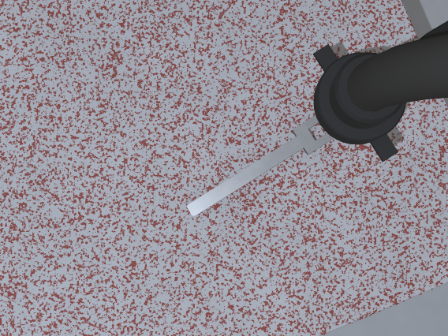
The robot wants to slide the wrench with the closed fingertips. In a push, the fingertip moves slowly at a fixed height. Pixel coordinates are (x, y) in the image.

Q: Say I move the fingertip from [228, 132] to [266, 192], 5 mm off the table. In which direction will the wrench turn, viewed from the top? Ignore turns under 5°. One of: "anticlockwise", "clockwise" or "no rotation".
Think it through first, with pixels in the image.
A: In the image, it goes mostly down.
The center of mass is at [264, 164].
The push's line passes left of the center of mass.
Pushing down, left of the center of mass, turns it counterclockwise.
Answer: anticlockwise
